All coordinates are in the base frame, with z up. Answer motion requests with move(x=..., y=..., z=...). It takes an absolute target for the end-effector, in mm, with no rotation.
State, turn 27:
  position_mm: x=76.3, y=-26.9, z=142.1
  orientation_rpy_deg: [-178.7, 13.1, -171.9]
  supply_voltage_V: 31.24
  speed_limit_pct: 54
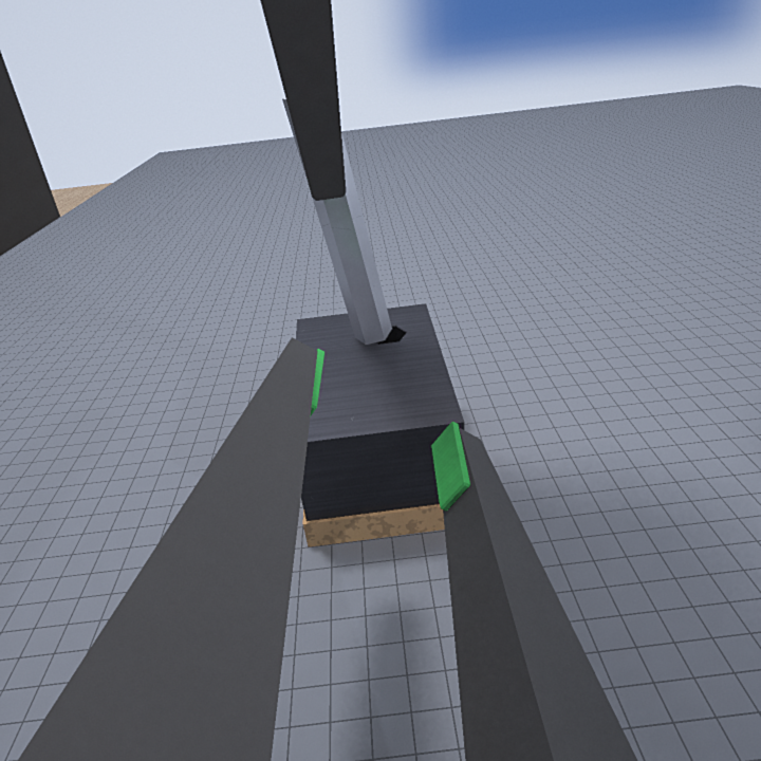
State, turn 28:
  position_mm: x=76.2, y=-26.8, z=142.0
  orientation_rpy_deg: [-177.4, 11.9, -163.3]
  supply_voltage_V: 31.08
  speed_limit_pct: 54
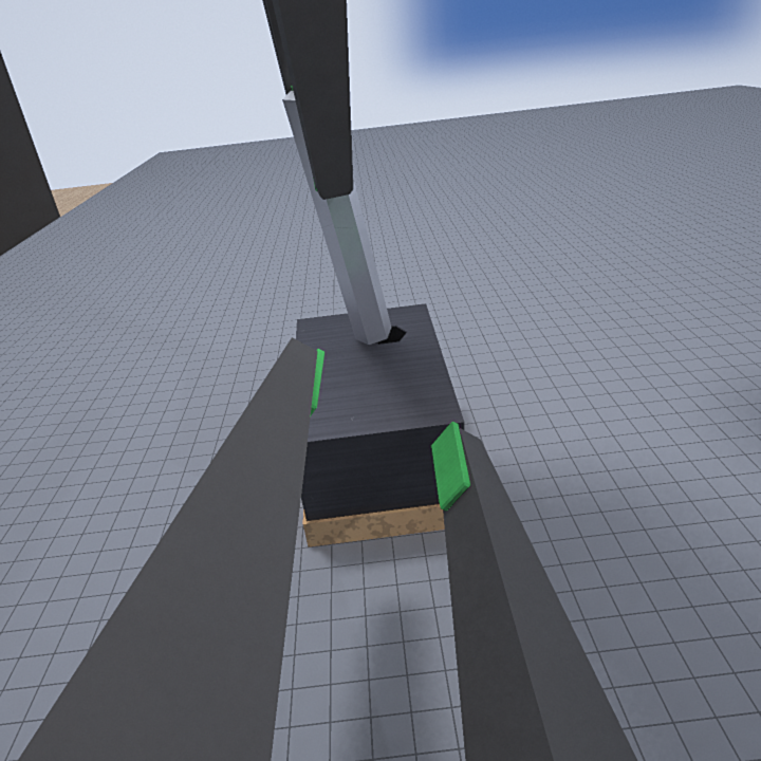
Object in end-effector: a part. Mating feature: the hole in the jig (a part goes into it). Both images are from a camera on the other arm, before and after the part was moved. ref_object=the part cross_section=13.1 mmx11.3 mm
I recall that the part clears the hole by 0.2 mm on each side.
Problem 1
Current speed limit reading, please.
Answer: 54%
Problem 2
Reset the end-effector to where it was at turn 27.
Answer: move(x=76.3, y=-26.9, z=142.1)
